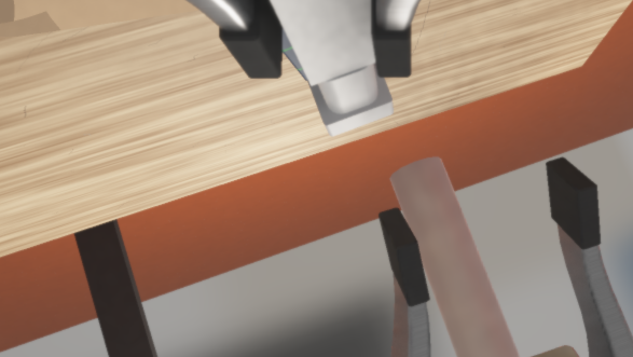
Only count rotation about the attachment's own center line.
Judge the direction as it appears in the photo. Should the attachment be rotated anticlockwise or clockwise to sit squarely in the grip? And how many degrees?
20.4 degrees clockwise
